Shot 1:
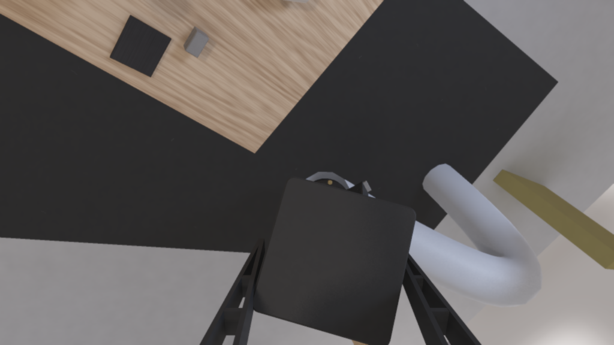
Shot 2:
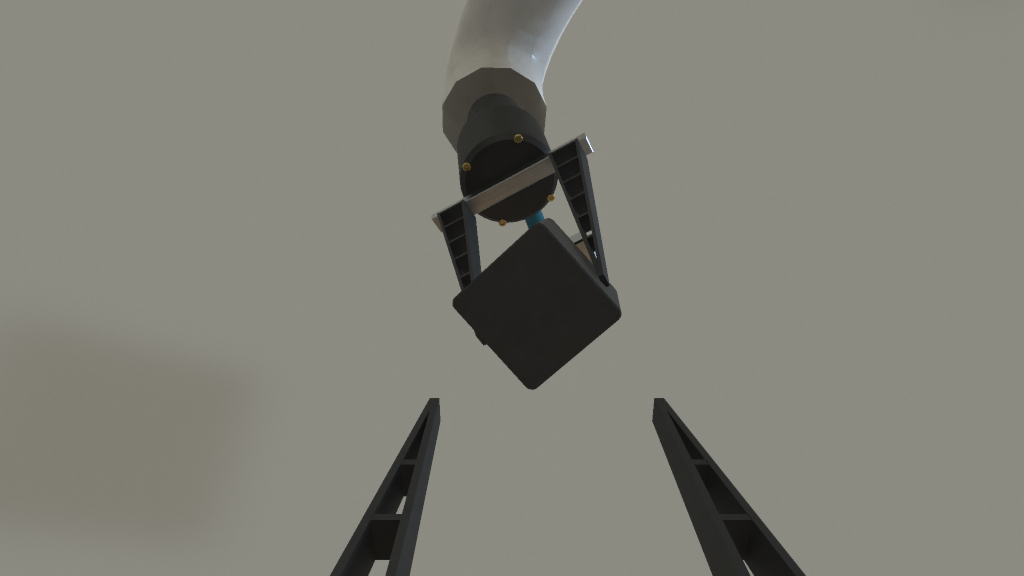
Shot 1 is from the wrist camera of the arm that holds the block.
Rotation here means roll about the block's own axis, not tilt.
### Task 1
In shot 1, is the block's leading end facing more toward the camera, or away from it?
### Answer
Away

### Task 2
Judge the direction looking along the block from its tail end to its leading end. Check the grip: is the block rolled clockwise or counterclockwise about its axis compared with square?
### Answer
Clockwise

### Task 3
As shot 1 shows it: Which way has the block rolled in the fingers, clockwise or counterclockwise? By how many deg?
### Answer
Clockwise, 15.3°

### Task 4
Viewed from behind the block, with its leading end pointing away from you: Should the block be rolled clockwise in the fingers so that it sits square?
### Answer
No
